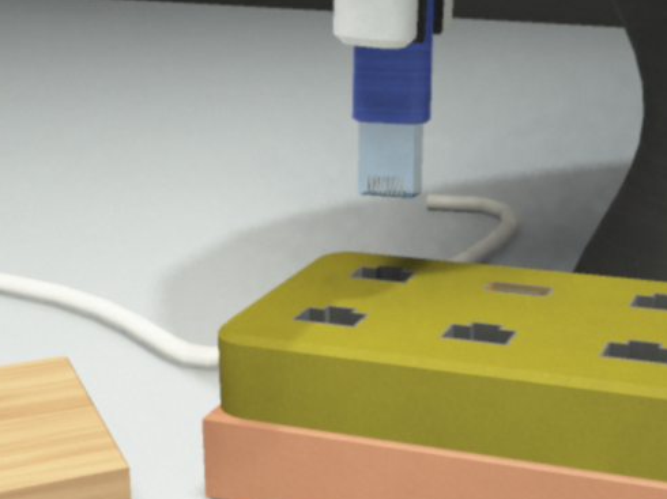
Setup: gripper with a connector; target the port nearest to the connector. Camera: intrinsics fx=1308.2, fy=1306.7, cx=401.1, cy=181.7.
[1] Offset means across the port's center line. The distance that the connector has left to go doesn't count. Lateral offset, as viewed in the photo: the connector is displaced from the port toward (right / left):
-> Right
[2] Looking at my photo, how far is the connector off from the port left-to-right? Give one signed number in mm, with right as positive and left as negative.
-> +1.7 mm
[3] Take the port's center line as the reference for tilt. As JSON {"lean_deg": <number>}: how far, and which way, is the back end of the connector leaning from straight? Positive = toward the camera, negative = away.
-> {"lean_deg": -5}
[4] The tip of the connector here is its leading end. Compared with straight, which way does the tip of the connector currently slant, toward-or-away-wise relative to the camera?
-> Toward the camera
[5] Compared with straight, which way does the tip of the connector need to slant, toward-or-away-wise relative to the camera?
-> Away from the camera
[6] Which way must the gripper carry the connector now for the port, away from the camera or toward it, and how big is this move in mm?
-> Away from the camera, 6.1 mm.
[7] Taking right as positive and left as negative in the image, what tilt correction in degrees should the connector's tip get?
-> 2°
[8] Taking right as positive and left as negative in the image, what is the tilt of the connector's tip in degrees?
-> -2°
